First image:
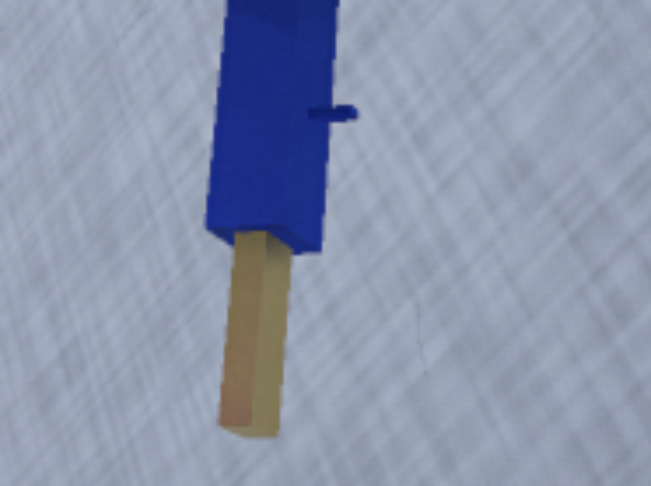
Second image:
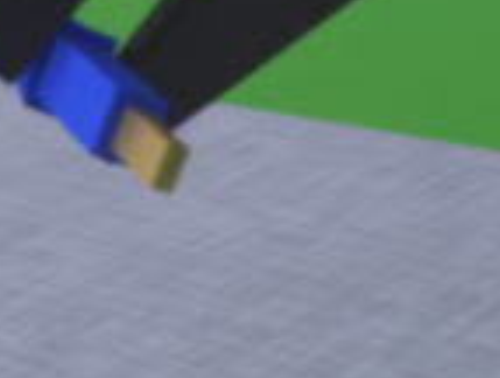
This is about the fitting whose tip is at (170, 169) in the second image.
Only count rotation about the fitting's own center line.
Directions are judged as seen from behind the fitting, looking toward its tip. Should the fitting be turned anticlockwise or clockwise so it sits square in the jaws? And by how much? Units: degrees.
18° anticlockwise
